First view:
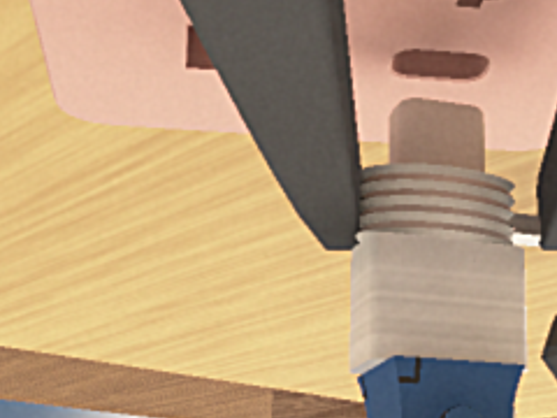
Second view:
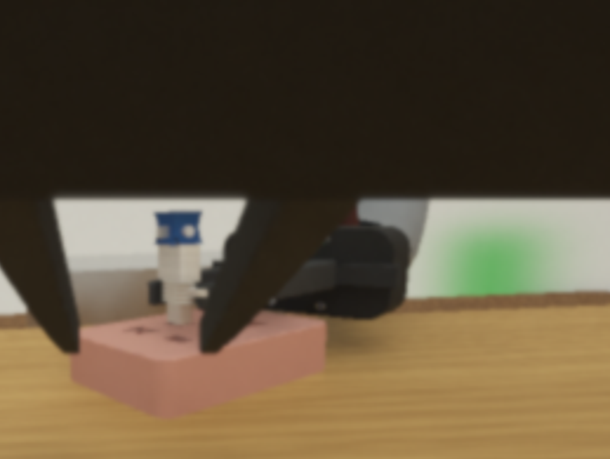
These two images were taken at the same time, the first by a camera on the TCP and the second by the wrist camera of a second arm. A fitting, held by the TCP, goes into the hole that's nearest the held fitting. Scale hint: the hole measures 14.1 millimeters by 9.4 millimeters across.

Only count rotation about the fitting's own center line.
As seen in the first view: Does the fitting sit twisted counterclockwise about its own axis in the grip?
no
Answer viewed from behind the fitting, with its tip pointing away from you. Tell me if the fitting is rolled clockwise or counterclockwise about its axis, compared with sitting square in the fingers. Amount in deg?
clockwise, 20°
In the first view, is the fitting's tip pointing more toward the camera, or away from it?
away
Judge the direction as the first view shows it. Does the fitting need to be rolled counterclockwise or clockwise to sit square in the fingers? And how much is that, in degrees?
counterclockwise, 20°
